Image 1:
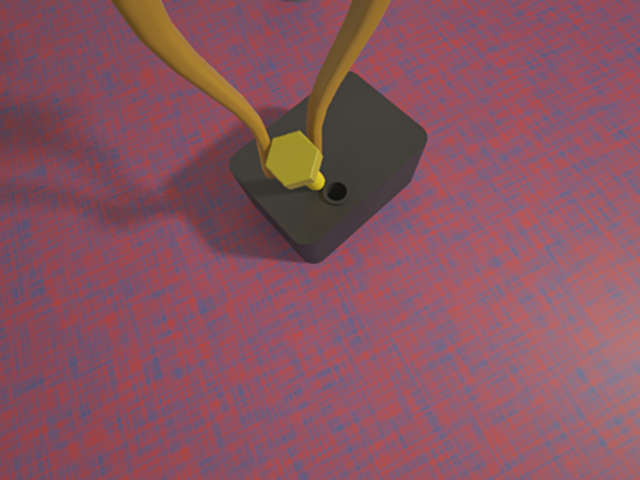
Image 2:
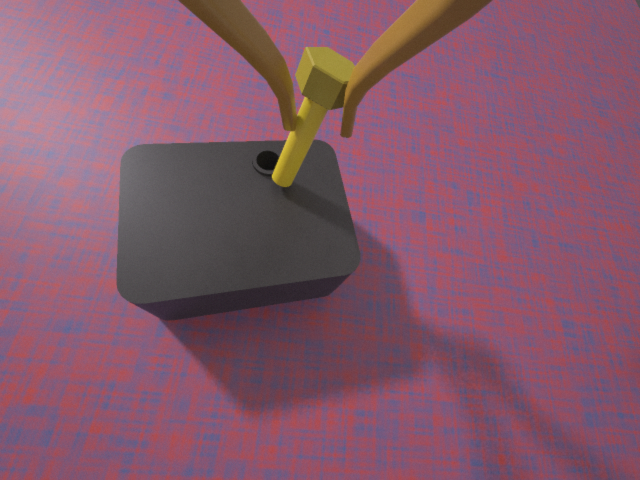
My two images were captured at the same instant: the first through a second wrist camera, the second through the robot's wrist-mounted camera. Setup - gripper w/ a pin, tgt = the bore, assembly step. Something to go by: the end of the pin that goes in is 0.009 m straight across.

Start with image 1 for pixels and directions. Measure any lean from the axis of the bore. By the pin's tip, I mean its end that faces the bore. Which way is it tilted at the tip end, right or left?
right

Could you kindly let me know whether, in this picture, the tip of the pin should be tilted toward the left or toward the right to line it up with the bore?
The tip should be tilted toward the left.

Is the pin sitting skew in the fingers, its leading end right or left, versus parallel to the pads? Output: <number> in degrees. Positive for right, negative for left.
21

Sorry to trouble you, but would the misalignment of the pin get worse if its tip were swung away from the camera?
Yes

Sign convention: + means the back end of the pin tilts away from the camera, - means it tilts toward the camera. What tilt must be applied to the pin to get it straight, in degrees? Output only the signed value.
+17

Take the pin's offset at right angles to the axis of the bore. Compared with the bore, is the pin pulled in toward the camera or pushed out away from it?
Pushed out

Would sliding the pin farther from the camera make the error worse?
Yes

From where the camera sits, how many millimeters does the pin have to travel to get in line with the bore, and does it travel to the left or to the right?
9.8 mm, to the right

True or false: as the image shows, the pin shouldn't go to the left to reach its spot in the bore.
True
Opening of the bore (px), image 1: (336, 191)
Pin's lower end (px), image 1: (315, 181)
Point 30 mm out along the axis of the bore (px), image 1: (334, 160)
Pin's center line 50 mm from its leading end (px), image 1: (292, 159)
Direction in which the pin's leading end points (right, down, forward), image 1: [0.14, -0.01, 0.99]
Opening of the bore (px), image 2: (268, 160)
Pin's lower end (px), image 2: (282, 178)
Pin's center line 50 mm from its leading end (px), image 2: (332, 68)
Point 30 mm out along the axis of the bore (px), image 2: (272, 109)
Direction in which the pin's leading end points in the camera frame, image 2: [-0.40, 0.55, 0.74]
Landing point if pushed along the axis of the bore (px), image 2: (281, 180)
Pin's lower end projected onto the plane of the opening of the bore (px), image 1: (315, 182)
